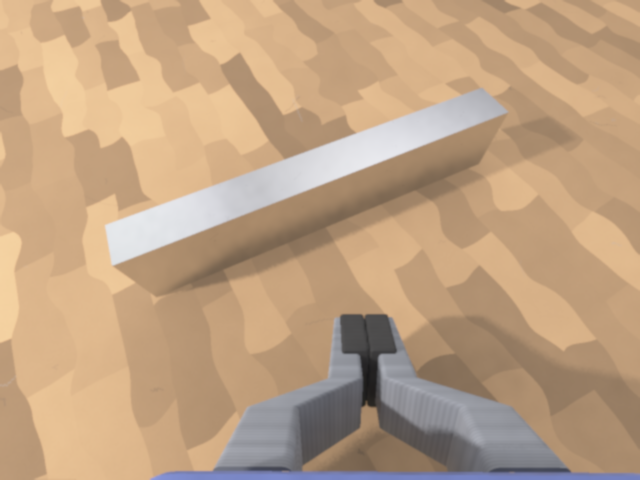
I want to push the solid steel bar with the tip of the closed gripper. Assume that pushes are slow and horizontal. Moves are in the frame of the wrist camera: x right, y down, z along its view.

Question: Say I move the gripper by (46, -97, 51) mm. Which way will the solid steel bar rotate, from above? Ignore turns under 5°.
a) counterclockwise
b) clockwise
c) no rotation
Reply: a
